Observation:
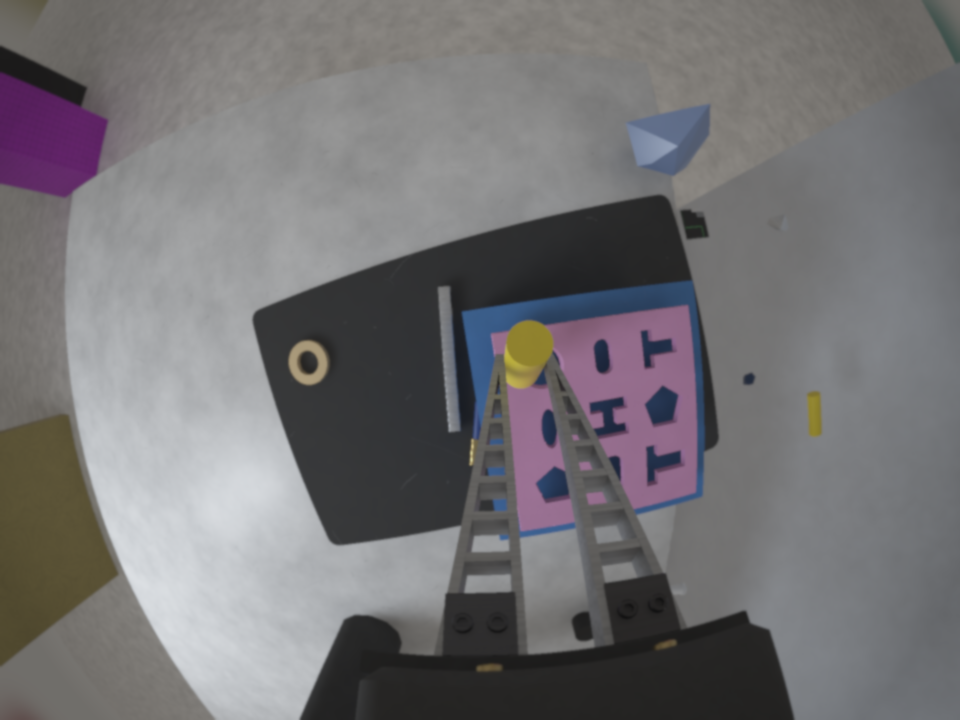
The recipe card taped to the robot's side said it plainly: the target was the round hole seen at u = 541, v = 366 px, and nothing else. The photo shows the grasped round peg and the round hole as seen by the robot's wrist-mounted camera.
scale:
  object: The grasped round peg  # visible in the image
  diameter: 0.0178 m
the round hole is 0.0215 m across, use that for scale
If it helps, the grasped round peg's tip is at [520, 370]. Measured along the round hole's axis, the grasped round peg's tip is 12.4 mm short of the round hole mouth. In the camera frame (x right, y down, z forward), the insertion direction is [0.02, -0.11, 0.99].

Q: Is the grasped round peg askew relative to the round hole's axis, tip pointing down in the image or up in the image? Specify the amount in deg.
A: 19.6° down
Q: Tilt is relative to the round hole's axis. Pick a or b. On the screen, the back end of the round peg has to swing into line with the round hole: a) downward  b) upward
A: a
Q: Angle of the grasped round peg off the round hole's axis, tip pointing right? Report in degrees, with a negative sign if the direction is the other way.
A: 0.7
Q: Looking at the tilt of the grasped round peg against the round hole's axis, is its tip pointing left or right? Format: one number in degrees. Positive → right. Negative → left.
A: 0.7
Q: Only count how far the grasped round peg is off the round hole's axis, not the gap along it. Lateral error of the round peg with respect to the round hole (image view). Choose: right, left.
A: Left
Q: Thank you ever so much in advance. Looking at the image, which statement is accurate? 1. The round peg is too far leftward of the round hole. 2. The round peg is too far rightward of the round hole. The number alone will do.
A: 1
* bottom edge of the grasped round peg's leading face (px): [520, 388]
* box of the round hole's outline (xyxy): [521, 346, 561, 386]
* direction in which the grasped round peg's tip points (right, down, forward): [0.03, 0.23, 0.97]
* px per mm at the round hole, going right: 1.9
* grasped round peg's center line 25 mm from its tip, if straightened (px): [525, 378]
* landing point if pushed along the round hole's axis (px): [518, 367]
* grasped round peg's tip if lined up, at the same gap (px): [545, 369]
